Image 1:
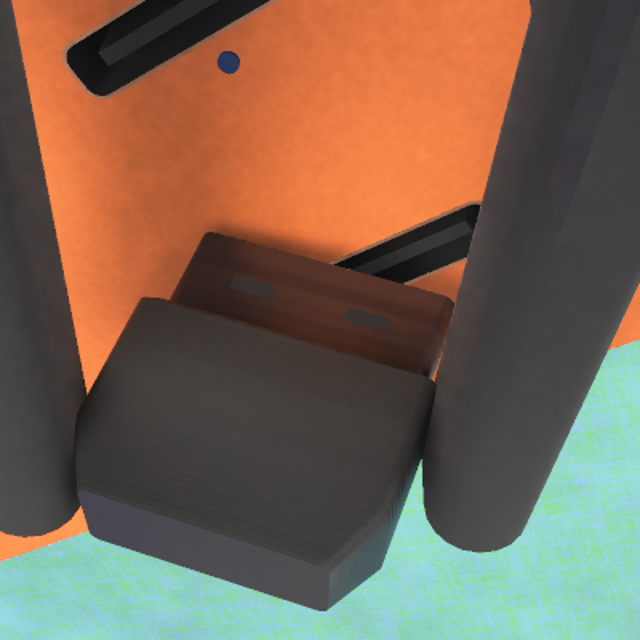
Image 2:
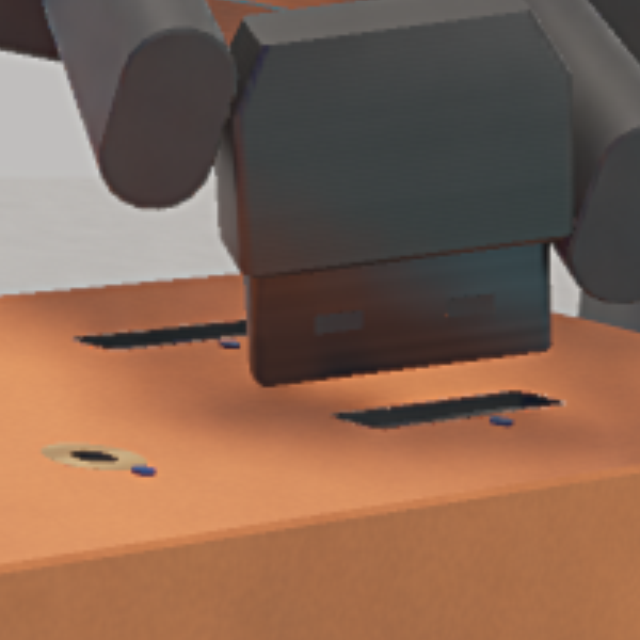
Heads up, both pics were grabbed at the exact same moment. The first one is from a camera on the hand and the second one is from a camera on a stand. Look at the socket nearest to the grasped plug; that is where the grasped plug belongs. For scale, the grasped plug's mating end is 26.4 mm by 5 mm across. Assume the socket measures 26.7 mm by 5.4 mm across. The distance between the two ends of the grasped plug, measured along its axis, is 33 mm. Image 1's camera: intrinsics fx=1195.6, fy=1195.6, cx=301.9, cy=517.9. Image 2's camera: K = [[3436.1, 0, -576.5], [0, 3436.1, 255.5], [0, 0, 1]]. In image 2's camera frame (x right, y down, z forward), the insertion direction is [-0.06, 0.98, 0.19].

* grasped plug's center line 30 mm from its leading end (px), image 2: [385, 43]
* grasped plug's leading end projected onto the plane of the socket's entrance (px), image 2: [394, 402]
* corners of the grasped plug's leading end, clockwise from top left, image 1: [202, 227], [457, 297], [451, 330], [206, 261]
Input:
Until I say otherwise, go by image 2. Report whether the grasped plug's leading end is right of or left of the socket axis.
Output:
left
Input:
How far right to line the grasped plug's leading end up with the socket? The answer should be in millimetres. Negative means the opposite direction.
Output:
4.8
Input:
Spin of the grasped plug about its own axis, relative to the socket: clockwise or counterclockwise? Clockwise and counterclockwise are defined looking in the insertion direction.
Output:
clockwise
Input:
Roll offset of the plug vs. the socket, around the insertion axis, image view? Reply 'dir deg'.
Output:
cw 36
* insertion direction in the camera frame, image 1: [0.14, -0.76, 0.63]
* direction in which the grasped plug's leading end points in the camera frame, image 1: [0.34, -0.82, 0.47]
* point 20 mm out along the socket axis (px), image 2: [478, 189]
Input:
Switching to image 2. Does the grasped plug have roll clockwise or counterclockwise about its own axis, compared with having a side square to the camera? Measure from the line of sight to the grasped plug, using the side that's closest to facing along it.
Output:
counterclockwise
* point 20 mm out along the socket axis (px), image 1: [355, 407]
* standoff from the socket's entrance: 3.9 mm
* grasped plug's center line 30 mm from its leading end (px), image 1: [215, 525]
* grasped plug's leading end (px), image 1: [327, 278]
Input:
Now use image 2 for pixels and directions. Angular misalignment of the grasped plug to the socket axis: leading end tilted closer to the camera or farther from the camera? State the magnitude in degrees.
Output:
farther, 13 degrees
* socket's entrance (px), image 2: [450, 409]
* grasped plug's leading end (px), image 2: [400, 360]
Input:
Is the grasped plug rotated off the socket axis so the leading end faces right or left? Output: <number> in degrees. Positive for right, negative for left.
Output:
8
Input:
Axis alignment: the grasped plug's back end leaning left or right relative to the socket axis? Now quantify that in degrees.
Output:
left, 8 degrees
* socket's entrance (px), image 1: [376, 270]
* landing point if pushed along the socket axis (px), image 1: [332, 254]
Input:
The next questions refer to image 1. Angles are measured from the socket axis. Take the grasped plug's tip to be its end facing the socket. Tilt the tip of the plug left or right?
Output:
Left
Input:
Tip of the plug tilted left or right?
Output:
Right
